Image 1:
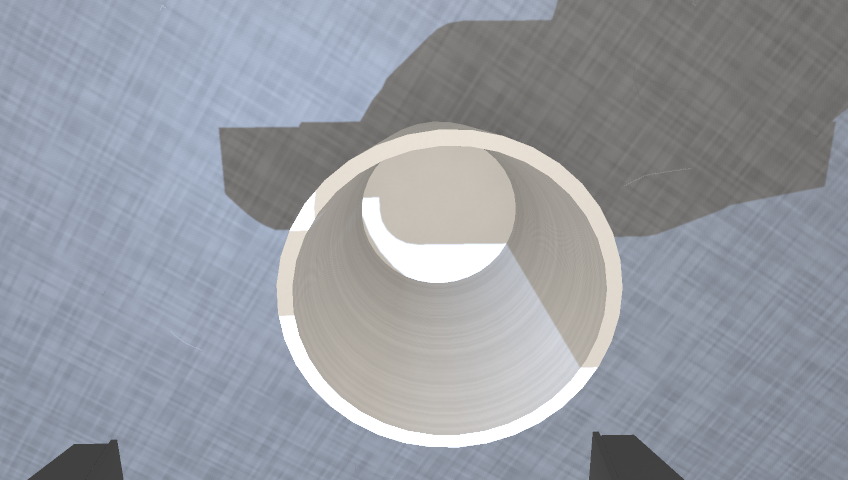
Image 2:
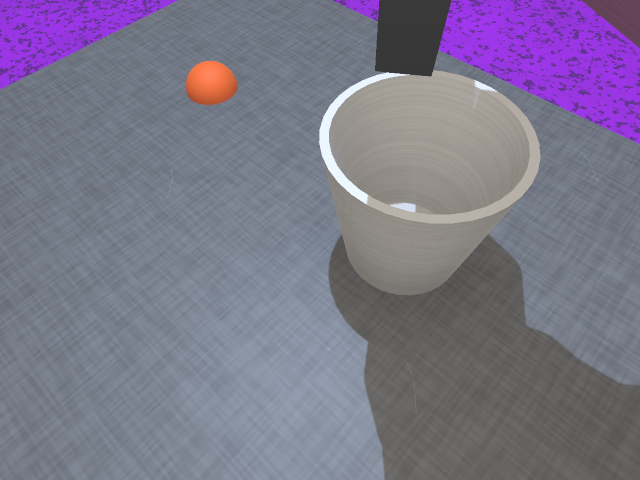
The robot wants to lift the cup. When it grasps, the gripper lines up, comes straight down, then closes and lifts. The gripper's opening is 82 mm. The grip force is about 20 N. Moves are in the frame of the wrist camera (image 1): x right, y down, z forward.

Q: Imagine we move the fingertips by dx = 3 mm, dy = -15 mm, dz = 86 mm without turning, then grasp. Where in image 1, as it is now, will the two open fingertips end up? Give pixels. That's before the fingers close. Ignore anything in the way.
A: (252, 329) and (536, 324)

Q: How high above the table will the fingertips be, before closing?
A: 29 mm

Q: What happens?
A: A finger hits the cup on the way in.
